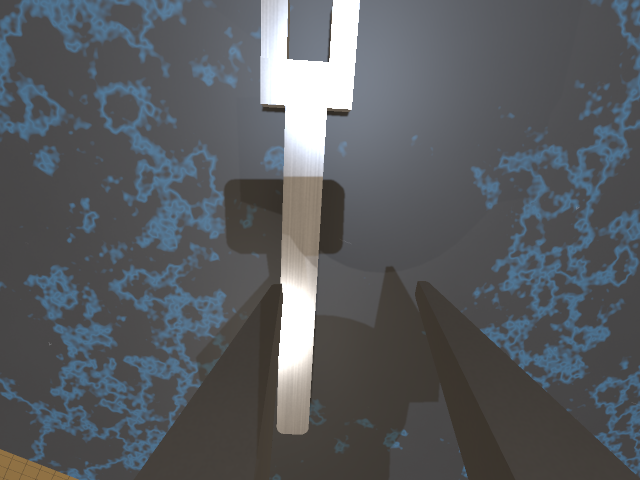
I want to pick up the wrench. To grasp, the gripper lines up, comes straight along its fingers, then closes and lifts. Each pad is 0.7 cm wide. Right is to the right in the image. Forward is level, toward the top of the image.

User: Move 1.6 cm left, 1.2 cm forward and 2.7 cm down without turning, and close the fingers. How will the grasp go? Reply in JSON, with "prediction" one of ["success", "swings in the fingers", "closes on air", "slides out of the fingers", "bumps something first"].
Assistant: {"prediction": "success"}

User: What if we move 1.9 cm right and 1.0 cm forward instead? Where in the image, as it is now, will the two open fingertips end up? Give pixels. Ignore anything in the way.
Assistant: (346, 257) and (482, 254)

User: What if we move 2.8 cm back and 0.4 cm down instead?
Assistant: (285, 362) and (406, 359)
